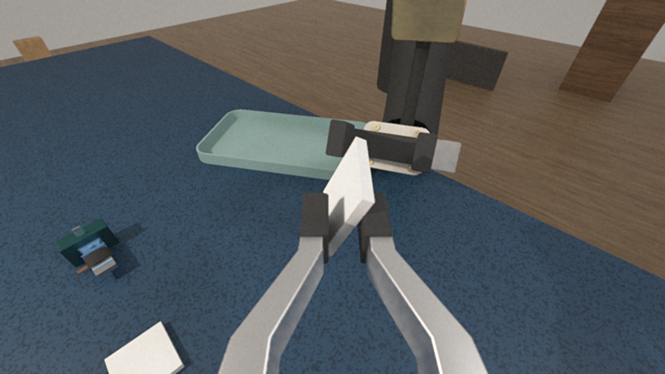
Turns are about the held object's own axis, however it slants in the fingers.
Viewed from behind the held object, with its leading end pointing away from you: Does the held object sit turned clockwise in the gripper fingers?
yes

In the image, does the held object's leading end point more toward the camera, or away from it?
away

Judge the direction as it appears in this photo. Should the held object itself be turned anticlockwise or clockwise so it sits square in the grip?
anticlockwise

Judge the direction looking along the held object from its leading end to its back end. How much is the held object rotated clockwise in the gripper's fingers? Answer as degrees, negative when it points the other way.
-24
